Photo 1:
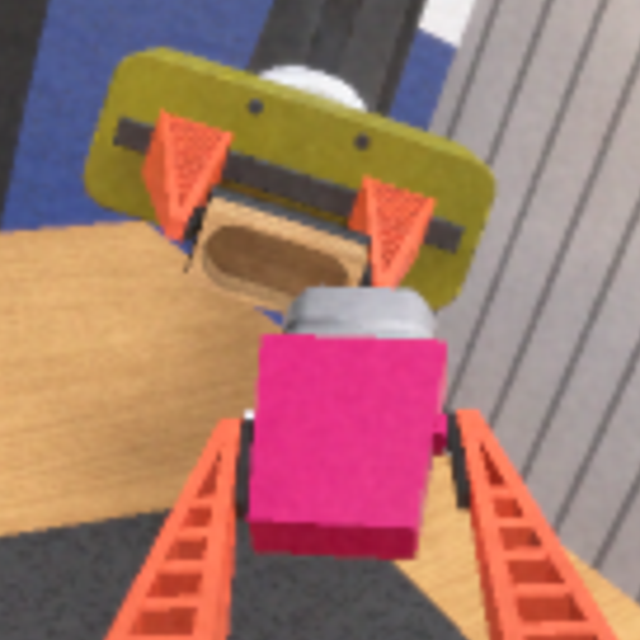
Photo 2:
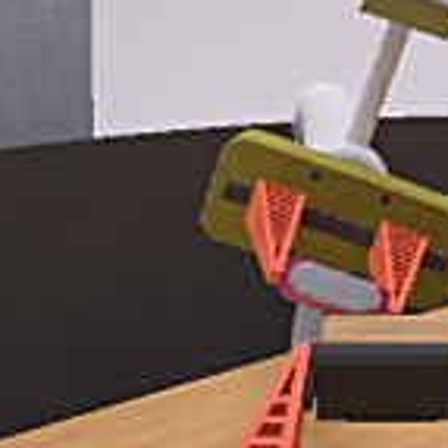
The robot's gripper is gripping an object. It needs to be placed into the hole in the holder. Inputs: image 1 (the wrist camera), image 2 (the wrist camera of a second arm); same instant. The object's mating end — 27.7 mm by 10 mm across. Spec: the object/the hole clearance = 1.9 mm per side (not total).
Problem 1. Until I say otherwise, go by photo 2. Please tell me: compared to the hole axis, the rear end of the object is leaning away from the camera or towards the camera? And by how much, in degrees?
32 degrees away
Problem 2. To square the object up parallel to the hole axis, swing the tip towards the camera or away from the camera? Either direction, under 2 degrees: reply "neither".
Away
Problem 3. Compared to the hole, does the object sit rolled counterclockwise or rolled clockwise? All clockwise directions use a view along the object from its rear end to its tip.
Counterclockwise
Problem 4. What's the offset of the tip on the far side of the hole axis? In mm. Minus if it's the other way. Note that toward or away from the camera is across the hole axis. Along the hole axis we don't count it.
-2.9
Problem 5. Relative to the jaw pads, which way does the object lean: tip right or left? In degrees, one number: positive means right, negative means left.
-7
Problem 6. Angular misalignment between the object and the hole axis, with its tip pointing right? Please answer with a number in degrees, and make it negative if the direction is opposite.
1
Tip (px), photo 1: (361, 303)
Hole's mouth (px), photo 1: (275, 271)
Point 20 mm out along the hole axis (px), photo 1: (272, 292)
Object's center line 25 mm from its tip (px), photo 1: (349, 404)
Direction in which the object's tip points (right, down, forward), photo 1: [0.09, -0.77, 0.63]
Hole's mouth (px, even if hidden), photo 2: (391, 342)
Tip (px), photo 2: (334, 287)
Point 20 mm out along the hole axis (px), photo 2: (391, 307)
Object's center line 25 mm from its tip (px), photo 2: (335, 295)
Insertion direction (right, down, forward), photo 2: [0.00, 0.50, -0.86]
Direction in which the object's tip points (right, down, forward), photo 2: [0.06, -0.03, -1.00]
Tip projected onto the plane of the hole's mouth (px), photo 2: (329, 328)
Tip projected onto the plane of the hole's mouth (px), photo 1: (357, 276)
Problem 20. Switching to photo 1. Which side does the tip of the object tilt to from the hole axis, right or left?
Right
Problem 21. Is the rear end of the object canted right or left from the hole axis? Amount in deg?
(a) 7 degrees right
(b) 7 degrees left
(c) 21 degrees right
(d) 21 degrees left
b
